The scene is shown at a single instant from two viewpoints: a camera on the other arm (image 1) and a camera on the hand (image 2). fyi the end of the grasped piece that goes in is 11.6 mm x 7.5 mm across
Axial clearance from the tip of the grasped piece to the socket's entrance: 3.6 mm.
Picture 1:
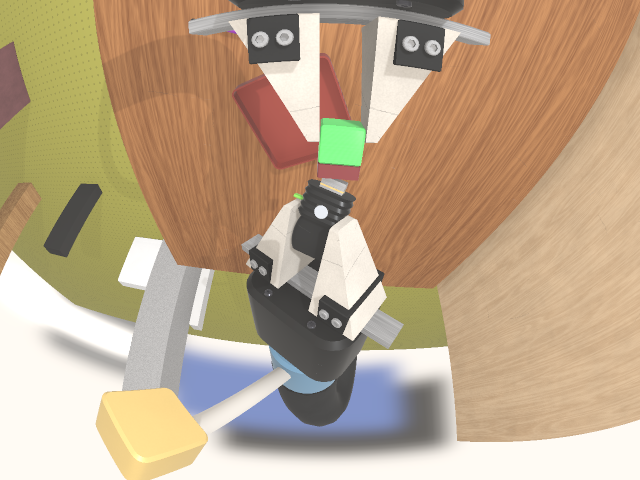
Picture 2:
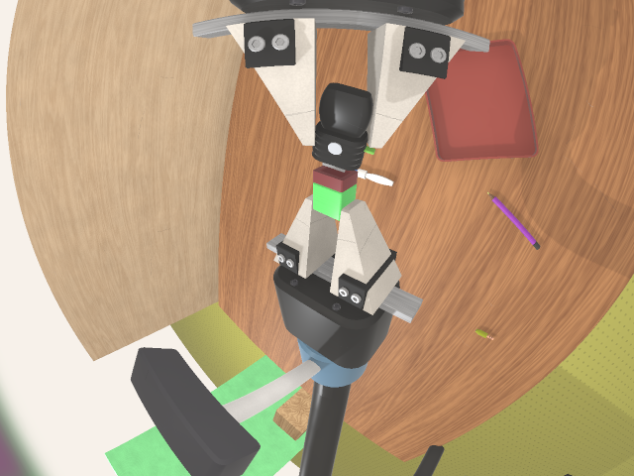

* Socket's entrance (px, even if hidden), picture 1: x=337, y=172
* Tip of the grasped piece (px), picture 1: x=336, y=179
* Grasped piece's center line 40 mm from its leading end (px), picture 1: x=308, y=249
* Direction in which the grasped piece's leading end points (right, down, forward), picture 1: [0.34, -0.84, -0.42]
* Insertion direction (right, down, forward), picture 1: [0.07, -0.76, -0.64]
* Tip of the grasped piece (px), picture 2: x=335, y=164
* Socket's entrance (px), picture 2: x=335, y=170
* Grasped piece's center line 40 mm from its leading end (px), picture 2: x=348, y=93
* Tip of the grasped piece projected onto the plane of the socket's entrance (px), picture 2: x=335, y=170
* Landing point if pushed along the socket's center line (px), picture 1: x=337, y=172

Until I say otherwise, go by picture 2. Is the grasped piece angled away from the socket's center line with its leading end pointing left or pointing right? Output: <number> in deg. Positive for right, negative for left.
-6

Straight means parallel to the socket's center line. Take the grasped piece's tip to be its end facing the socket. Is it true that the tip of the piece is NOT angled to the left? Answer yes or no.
no

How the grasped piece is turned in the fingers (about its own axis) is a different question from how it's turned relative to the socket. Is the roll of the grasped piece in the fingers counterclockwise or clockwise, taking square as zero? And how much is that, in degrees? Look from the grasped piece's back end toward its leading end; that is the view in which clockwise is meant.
Clockwise, 21 degrees

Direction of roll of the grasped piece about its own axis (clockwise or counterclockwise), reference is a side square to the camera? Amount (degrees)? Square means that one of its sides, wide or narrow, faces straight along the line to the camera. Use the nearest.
Clockwise, 12 degrees

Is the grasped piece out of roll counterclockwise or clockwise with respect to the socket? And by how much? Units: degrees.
Counterclockwise, 18 degrees

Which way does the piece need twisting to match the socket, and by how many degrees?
Clockwise, 18°

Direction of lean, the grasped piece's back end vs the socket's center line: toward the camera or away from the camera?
Toward

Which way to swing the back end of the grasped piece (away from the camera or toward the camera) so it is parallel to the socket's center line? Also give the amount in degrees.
Away, 19 degrees
